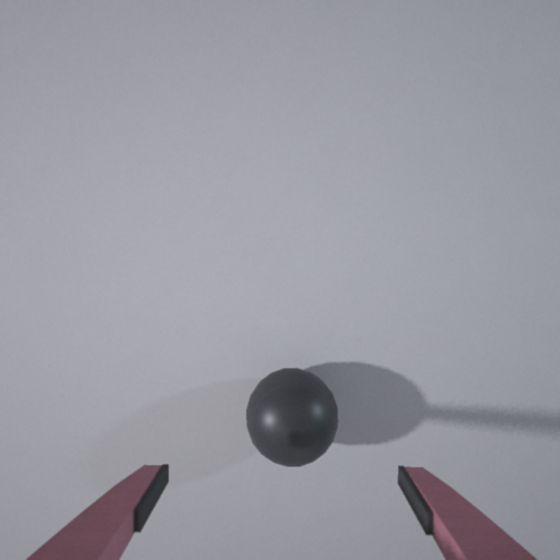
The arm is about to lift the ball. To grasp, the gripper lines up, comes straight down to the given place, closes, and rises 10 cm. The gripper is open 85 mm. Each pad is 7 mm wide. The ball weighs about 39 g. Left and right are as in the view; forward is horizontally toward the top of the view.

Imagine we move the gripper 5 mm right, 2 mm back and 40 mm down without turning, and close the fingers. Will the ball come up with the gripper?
No.

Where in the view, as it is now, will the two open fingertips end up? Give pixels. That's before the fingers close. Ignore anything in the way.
(207, 430) and (380, 431)

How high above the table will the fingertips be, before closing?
44 mm
